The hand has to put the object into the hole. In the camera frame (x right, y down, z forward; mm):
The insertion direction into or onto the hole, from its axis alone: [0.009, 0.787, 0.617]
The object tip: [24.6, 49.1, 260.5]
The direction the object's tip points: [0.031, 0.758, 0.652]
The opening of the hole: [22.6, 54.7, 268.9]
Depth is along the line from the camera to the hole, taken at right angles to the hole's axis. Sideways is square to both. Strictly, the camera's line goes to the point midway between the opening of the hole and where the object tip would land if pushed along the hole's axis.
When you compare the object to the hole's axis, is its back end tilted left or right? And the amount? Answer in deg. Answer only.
left, 1°

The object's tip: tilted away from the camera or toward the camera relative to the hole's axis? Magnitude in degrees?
away, 3°

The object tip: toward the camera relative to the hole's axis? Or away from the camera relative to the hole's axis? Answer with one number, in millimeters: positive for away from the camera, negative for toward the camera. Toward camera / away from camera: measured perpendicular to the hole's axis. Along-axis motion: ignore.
-3

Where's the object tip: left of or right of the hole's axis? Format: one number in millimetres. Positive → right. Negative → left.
2
